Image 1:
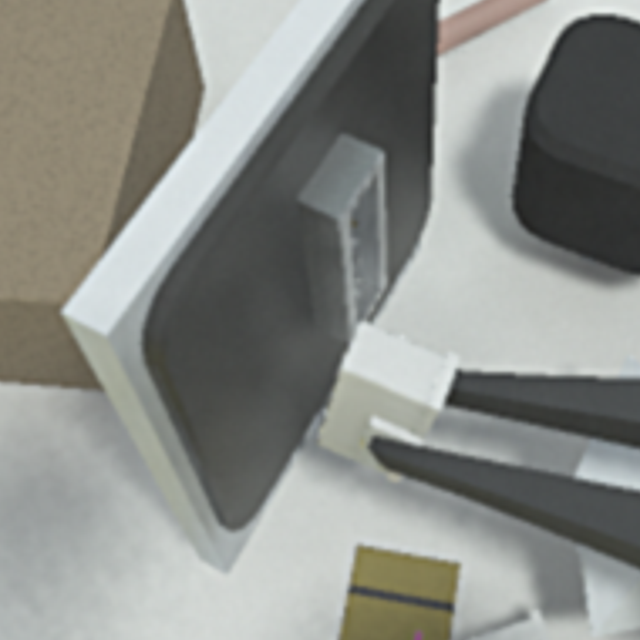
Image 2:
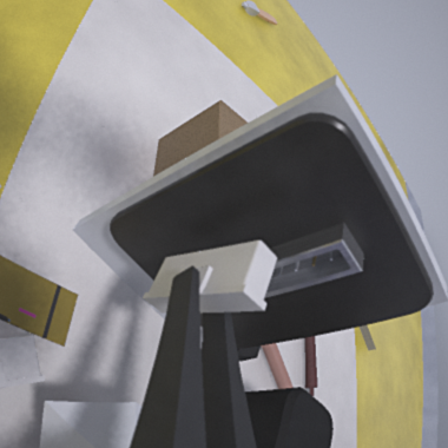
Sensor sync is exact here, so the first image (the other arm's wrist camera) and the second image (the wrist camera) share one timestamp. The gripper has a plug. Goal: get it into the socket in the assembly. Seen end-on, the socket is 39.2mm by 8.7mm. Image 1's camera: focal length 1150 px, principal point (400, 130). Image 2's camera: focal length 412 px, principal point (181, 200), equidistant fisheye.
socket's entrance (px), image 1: (366, 256)
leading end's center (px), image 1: (336, 386)
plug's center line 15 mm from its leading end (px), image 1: (421, 423)
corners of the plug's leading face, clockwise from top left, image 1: (361, 318), (334, 401), (315, 444), (339, 367)
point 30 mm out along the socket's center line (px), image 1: (536, 335)
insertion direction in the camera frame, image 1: [-0.88, -0.38, 0.27]
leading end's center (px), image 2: (216, 257)
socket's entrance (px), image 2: (286, 276)
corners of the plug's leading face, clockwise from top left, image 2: (165, 256), (260, 239), (278, 258), (182, 271)
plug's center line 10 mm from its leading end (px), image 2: (204, 286)
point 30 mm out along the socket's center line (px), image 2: (263, 362)
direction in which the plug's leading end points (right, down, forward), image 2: [0.38, -0.74, 0.56]
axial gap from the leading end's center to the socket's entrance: 3.6 mm
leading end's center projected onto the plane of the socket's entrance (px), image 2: (220, 249)
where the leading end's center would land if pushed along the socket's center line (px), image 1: (317, 376)
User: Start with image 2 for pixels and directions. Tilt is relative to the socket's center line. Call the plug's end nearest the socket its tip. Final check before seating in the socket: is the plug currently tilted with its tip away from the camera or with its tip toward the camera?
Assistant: It is tilted with its tip 11° toward the camera.
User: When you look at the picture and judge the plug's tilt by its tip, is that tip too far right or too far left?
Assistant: The tip is too far right.
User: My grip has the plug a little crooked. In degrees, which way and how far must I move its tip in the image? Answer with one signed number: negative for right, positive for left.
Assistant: 2°
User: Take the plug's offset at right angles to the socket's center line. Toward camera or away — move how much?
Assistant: 2.7 mm away from the camera.
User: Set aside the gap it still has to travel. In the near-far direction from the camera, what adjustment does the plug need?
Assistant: Move it farther from the camera.
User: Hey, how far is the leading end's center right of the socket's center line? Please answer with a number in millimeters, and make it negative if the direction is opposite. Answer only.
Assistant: -21.5
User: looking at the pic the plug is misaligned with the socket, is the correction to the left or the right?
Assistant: to the right
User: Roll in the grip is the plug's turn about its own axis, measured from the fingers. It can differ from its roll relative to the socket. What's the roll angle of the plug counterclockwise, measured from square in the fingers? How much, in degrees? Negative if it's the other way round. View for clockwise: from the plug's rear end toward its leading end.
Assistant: 0
